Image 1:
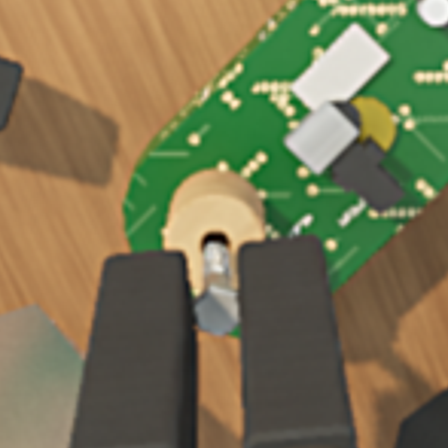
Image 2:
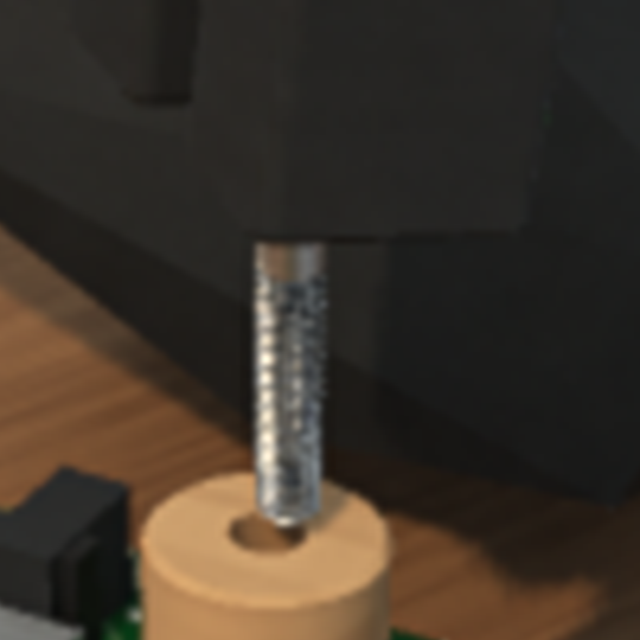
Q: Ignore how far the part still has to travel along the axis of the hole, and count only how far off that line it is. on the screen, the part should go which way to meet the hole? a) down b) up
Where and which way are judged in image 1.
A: b
